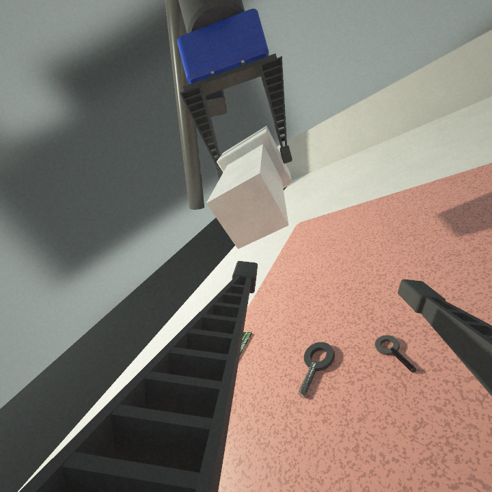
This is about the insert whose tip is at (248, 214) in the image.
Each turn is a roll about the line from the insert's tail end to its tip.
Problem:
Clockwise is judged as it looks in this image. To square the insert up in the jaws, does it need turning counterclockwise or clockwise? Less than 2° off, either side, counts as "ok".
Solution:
Clockwise
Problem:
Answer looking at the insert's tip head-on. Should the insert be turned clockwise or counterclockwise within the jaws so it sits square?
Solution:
Clockwise
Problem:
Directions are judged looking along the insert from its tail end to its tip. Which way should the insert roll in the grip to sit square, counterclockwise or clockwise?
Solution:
Counterclockwise
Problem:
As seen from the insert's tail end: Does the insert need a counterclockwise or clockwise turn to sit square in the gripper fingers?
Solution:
Counterclockwise
